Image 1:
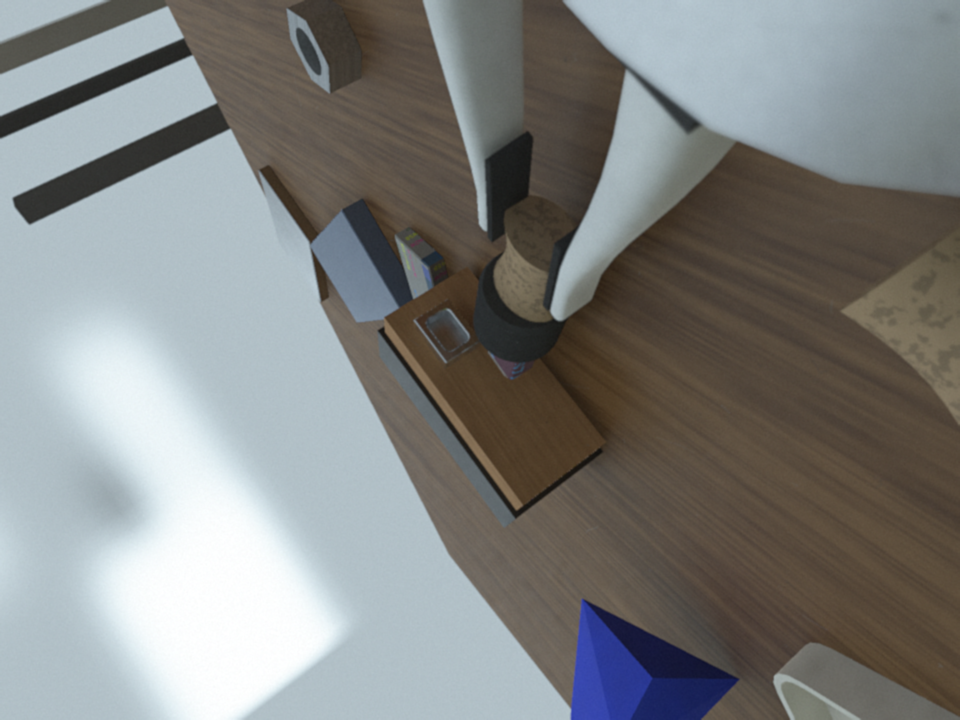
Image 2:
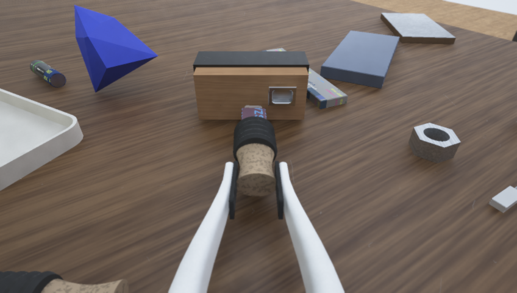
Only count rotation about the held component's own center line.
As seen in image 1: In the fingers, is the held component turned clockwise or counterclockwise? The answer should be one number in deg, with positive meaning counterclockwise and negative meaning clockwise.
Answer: -3
